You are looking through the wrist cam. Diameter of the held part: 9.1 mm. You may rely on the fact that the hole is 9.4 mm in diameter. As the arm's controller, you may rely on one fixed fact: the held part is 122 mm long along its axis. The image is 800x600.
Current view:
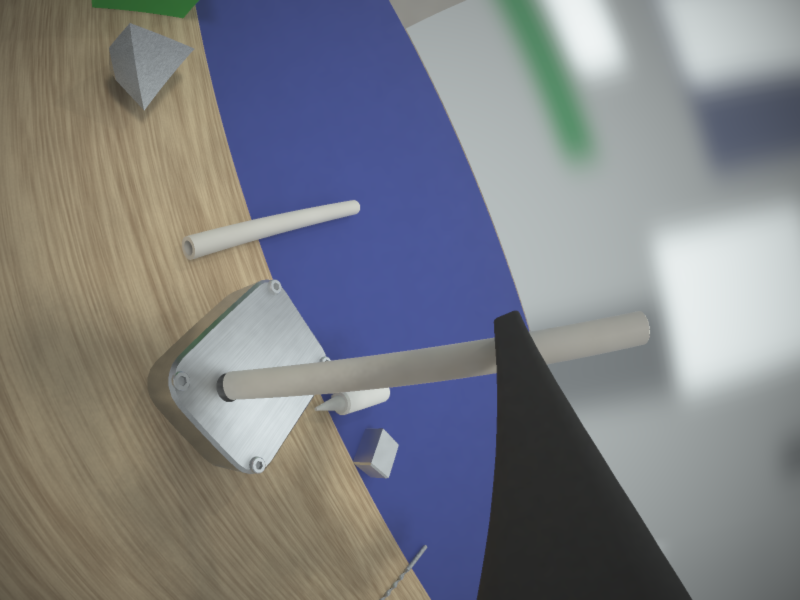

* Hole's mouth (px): [228, 387]
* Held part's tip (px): [232, 385]
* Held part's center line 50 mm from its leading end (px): [381, 371]
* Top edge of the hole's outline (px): [227, 373]
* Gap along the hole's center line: 1.6 mm
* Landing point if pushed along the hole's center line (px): [229, 385]
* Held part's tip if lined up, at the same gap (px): [231, 387]
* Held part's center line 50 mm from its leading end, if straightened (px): [351, 372]
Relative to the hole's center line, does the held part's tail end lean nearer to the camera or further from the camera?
Further
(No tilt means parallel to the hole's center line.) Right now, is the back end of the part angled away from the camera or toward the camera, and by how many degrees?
Away from the camera, 18.8 degrees
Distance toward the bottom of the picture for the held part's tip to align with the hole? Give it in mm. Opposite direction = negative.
0.6
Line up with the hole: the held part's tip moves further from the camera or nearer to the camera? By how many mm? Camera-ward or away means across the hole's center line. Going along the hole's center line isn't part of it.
Nearer, 0.4 mm
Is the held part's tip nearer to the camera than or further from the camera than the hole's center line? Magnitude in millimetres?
Further, 0.4 mm
